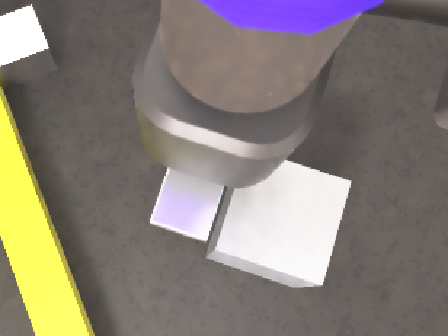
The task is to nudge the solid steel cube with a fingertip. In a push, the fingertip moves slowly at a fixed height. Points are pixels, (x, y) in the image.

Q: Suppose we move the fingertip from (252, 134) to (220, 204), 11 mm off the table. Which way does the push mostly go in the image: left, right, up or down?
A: down

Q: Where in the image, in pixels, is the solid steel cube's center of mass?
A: (272, 222)

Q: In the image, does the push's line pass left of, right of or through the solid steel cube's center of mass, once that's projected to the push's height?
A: Left of it

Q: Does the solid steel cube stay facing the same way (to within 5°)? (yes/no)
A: no
